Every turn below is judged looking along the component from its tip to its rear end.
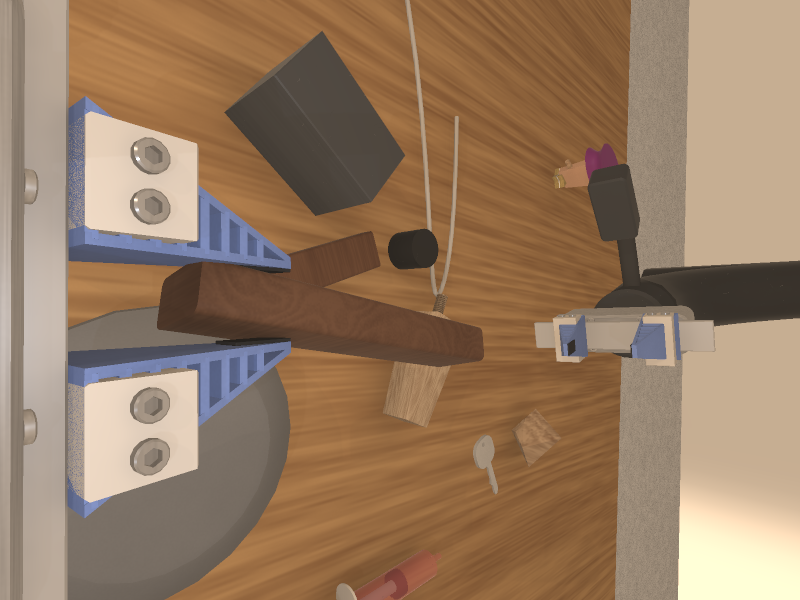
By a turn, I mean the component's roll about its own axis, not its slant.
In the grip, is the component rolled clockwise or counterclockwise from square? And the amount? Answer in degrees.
Clockwise, 12°
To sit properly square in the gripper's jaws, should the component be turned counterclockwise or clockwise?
Counterclockwise
